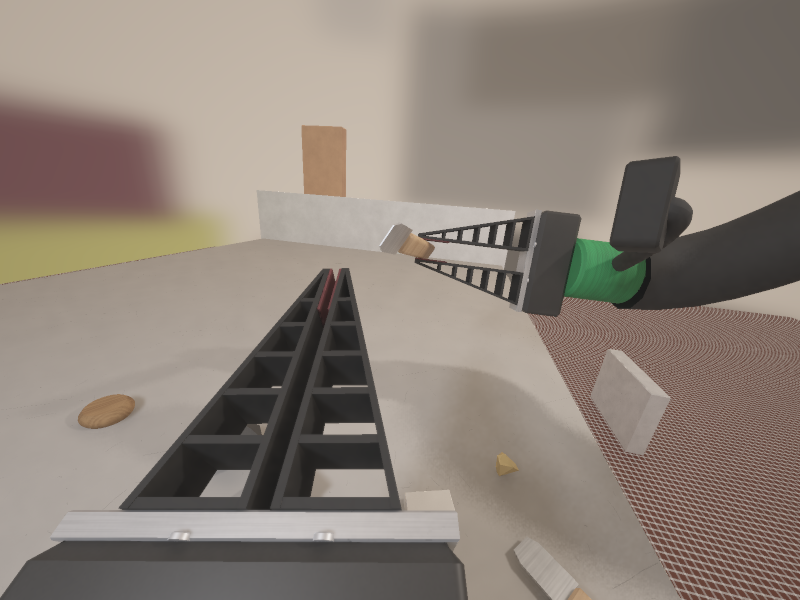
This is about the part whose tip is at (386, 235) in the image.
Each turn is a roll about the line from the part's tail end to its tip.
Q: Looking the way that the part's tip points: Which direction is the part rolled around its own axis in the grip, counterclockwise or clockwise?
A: Counterclockwise
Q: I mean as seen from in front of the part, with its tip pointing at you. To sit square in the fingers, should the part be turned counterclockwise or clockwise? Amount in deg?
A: Counterclockwise, 29.3 deg
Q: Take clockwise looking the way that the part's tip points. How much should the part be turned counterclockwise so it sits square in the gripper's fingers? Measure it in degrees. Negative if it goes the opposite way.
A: -29.3
